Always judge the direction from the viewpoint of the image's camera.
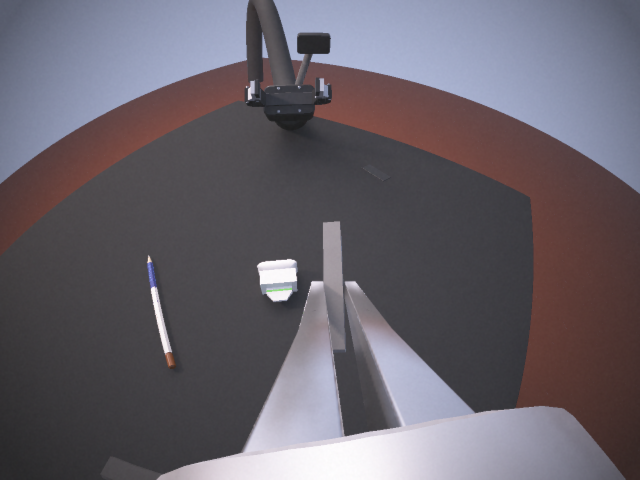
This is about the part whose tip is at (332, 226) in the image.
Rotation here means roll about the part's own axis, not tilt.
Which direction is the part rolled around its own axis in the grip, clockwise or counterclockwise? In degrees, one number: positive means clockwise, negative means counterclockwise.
-9.6
